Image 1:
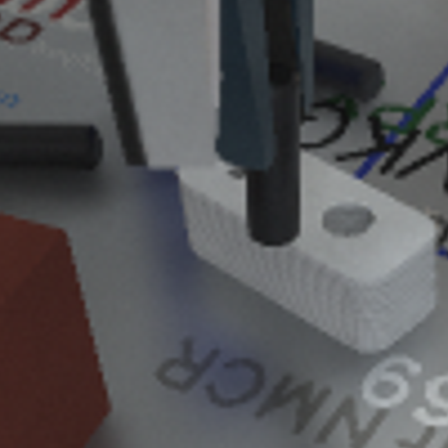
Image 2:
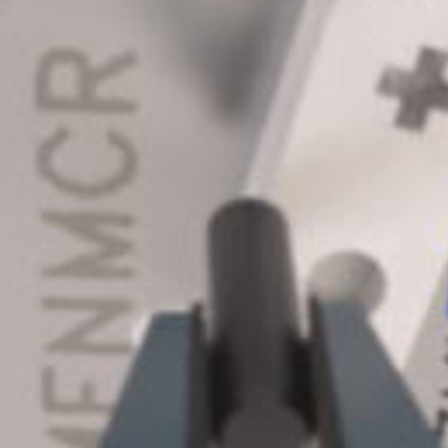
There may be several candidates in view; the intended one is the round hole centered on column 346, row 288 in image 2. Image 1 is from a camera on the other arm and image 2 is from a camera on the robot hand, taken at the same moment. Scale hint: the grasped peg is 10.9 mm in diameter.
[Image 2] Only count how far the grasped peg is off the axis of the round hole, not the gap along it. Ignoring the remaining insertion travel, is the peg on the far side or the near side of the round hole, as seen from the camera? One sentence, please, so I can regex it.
It is on the near side.
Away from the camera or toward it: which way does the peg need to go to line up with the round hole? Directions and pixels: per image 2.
away
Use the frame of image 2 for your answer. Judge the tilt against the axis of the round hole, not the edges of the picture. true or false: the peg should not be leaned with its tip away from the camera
false
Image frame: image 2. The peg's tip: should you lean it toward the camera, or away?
away
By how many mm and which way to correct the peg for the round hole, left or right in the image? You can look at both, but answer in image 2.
11.7 mm right
